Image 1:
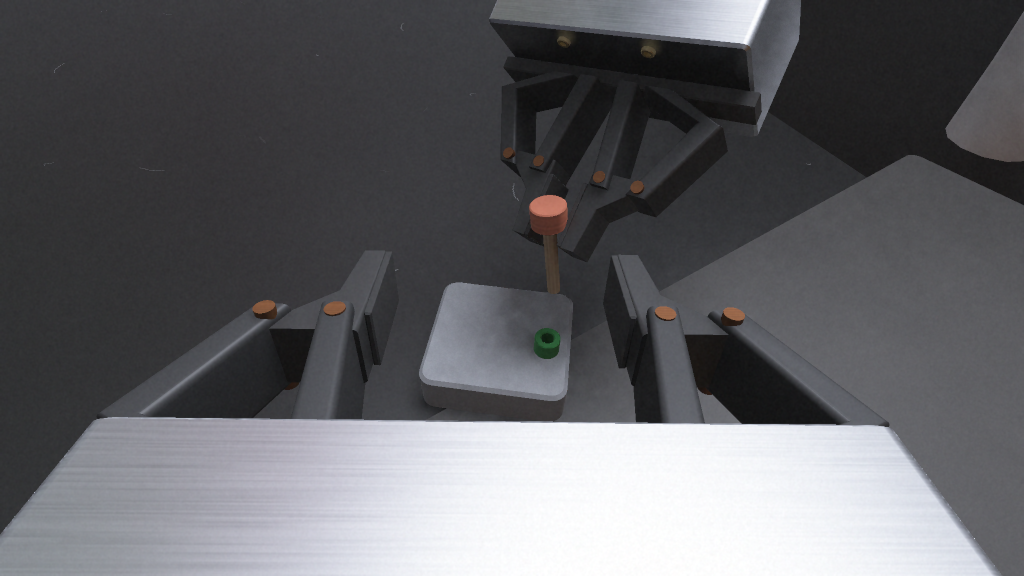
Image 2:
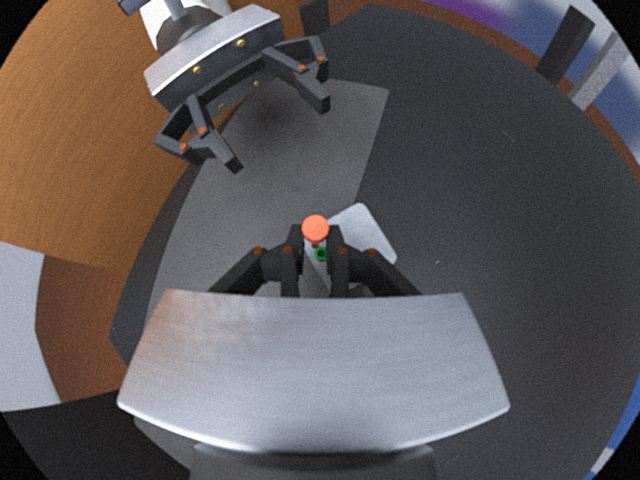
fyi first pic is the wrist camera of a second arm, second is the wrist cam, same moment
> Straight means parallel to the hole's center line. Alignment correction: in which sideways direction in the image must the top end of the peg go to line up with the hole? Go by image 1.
Right
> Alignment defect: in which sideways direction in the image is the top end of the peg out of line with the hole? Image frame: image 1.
Left
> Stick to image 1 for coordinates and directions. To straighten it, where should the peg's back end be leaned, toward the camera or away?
It should be leaned toward the camera.
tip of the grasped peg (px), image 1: (553, 289)
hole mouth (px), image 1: (547, 337)
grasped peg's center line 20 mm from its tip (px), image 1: (551, 253)
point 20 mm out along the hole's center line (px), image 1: (551, 310)
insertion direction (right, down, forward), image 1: [-0.03, 0.68, 0.73]
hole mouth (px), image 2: (321, 253)
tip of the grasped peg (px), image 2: (315, 245)
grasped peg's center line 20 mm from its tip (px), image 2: (315, 238)
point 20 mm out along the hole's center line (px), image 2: (317, 248)
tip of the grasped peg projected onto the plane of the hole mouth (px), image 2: (321, 253)
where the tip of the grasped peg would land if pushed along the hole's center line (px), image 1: (547, 337)
